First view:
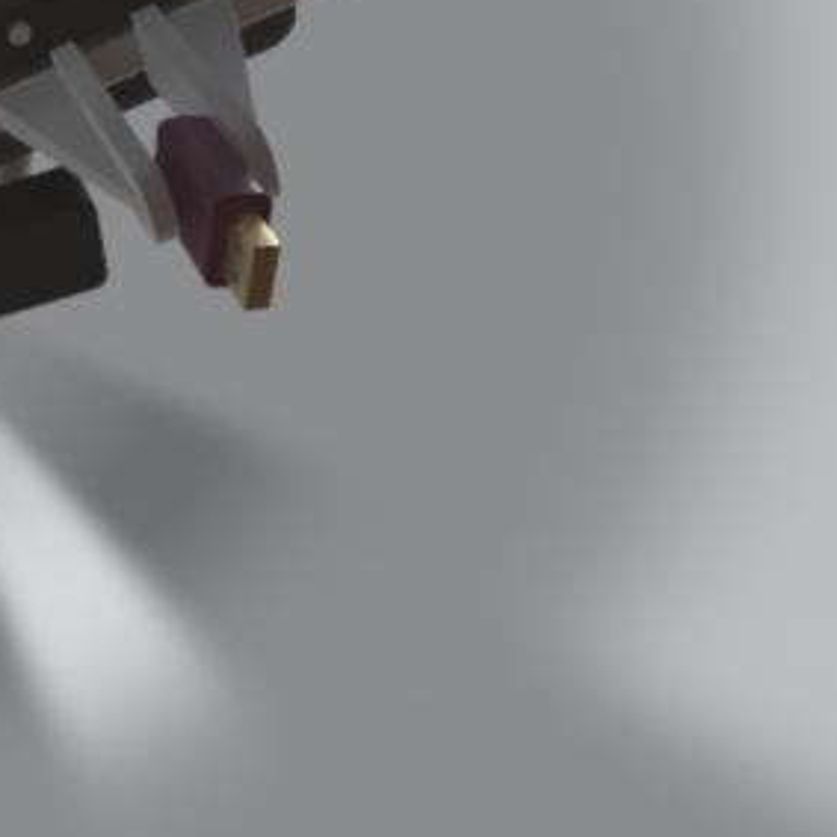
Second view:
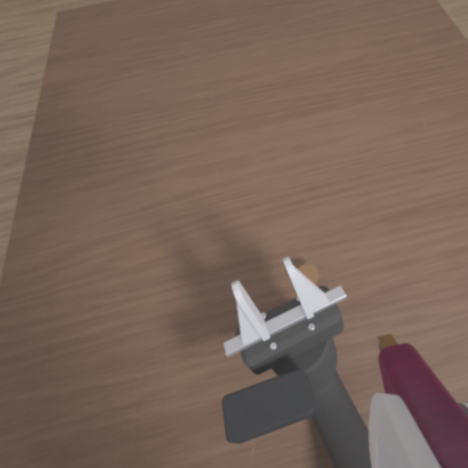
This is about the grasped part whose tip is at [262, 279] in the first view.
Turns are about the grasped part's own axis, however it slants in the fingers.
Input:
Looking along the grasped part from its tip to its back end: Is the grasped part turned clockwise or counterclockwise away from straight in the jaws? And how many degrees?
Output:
clockwise, 18.2 deg

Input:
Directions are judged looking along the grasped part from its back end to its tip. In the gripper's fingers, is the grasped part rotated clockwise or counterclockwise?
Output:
counterclockwise

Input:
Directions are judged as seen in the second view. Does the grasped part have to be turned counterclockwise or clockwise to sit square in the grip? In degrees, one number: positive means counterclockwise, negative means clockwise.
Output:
-18.2

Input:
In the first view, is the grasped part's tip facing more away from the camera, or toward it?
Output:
toward
